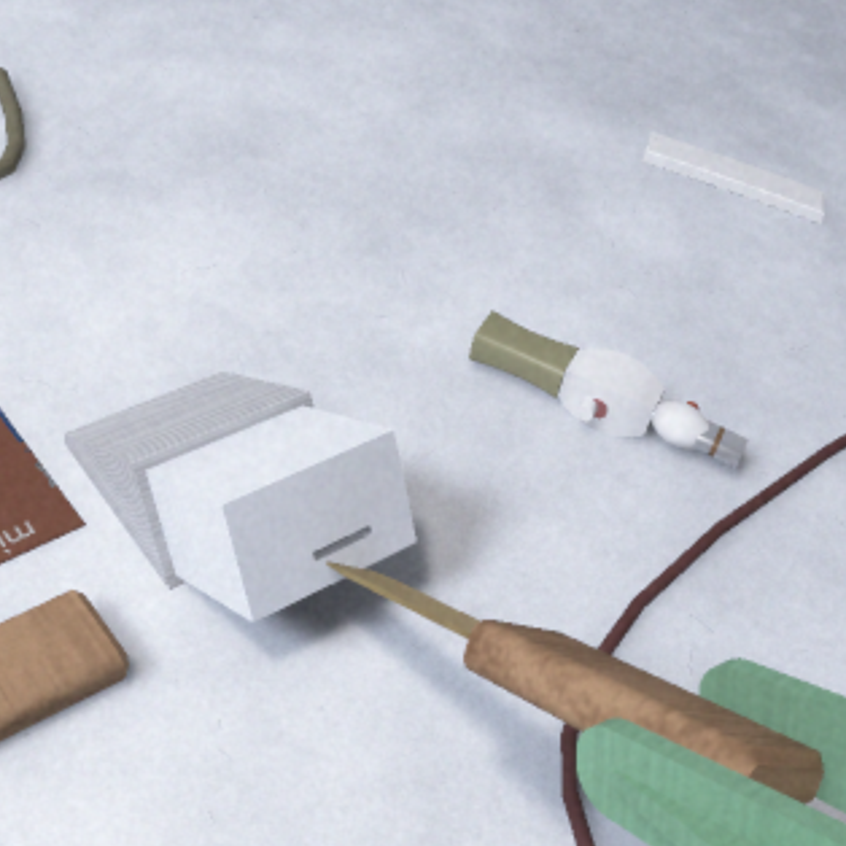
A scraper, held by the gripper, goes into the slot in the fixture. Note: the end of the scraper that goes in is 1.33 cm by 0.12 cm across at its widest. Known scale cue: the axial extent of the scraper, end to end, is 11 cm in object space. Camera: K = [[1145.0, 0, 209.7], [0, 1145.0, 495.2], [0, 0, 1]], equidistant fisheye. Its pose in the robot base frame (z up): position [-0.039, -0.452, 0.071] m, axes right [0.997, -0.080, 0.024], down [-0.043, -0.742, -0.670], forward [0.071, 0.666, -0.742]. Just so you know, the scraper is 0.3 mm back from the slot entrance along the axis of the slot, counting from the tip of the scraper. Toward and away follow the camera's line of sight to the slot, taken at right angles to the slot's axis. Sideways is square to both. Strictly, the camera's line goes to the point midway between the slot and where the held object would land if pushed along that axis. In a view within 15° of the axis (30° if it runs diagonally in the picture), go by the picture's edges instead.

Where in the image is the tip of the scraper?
x=349, y=567
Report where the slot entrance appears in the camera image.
x=343, y=543
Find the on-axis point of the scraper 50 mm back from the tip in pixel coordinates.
x=505, y=645
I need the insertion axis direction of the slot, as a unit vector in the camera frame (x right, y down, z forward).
[-0.45, -0.20, 0.87]
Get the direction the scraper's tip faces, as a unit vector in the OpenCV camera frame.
[-0.43, -0.21, 0.88]
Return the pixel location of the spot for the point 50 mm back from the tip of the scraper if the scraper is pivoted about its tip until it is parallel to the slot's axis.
x=511, y=641
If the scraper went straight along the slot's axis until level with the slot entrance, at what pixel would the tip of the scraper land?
x=348, y=566
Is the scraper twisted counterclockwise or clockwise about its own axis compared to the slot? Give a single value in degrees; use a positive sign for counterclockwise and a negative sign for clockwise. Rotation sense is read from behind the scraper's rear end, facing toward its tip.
-34
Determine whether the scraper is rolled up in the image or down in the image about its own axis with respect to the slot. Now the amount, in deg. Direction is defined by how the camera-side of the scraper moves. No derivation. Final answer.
up, 34°
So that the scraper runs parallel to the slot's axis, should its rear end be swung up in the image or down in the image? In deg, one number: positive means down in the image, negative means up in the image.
-1
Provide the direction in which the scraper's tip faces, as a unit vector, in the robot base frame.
[-0.36, 0.78, -0.52]
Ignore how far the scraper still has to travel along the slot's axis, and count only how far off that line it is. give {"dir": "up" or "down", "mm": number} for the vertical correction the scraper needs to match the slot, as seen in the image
{"dir": "up", "mm": 4}
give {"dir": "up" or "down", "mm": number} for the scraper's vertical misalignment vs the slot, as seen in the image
{"dir": "down", "mm": 4}
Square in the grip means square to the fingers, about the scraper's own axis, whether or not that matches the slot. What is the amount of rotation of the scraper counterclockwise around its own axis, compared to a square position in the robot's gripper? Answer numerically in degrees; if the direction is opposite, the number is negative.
-25
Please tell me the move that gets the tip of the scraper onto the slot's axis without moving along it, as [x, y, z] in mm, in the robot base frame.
[-1.2, 2.5, 4.6]
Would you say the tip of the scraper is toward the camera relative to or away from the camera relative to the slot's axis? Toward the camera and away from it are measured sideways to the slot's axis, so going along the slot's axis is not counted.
away
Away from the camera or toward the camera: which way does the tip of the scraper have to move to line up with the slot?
toward
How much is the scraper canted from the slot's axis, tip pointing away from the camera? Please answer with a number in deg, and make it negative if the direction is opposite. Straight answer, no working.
1
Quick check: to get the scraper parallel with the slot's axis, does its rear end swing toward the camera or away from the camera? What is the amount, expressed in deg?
away, 1°
